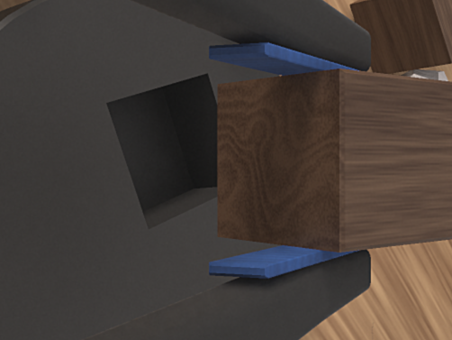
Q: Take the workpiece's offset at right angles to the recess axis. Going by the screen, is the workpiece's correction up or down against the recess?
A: The correction is up on the screen.

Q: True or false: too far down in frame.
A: True

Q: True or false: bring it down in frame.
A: False

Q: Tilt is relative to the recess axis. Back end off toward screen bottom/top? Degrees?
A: Toward screen bottom, 3°

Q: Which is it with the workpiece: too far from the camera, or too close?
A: Too close to the camera, 10.3 mm.

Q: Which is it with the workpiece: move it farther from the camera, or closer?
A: Move it farther from the camera, 10.3 mm.

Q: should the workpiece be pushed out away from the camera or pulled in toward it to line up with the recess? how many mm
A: pushed out away from the camera, 10.3 mm

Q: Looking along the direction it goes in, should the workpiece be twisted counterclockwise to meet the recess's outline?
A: Yes.

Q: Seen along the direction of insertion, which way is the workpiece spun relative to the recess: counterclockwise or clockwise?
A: It's spun clockwise.

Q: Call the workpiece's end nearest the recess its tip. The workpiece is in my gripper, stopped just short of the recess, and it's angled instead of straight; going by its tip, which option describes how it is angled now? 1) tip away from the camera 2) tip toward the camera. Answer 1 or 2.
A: 1

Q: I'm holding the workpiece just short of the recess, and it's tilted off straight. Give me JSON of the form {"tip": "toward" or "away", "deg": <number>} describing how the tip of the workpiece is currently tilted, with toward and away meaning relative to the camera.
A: {"tip": "away", "deg": 9}

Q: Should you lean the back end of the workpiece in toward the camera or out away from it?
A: away
